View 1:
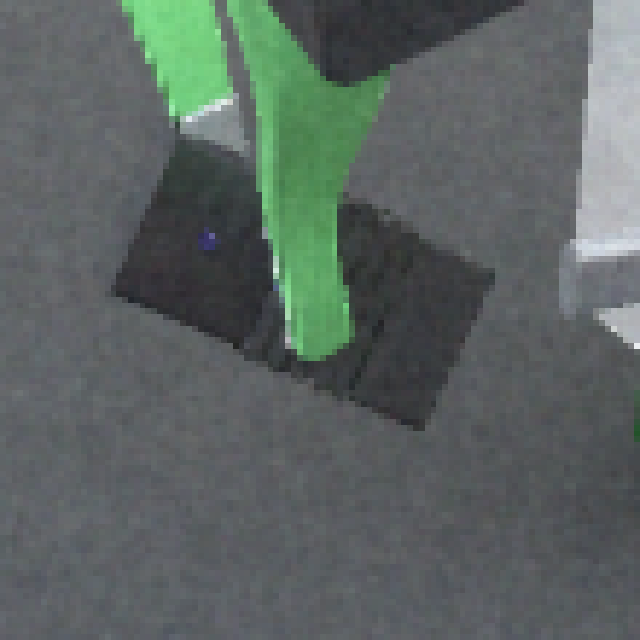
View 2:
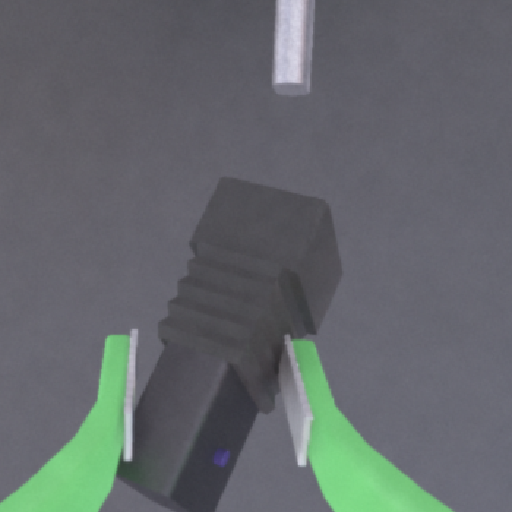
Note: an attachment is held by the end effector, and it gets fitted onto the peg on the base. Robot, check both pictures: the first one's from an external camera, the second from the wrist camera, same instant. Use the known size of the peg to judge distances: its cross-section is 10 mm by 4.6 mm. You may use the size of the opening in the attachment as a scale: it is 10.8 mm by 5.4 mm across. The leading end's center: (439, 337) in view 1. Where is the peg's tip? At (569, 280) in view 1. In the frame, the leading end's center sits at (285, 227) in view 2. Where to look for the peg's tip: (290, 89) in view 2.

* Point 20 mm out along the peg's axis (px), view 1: (434, 309)
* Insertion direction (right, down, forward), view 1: [0.85, -0.27, 0.46]
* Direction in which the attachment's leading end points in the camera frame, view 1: [0.84, 0.29, 0.46]
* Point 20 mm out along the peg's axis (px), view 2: (283, 234)
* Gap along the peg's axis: 18.9 mm
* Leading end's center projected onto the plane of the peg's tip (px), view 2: (292, 94)
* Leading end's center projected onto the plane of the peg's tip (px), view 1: (565, 310)

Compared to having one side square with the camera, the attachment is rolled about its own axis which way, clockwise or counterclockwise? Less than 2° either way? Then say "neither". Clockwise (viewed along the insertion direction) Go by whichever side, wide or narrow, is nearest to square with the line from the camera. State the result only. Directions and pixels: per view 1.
Clockwise

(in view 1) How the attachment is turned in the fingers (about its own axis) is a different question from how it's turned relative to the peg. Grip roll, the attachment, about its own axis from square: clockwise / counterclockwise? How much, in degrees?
Counterclockwise, 20°

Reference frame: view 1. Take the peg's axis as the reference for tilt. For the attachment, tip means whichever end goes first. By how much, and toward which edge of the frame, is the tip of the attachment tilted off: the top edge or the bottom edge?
32° toward the bottom edge

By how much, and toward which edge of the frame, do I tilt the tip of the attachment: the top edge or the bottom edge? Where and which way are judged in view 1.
32° toward the top edge

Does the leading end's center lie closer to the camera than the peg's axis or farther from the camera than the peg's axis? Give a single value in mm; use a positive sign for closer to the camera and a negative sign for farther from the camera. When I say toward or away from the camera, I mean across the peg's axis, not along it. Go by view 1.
-2.3

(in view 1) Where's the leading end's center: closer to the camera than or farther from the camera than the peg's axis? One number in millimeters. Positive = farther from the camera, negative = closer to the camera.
2.3

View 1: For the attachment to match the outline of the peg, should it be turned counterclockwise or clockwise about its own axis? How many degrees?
Clockwise, 9°

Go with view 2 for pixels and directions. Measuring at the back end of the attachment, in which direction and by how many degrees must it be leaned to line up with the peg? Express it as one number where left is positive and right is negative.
-20°
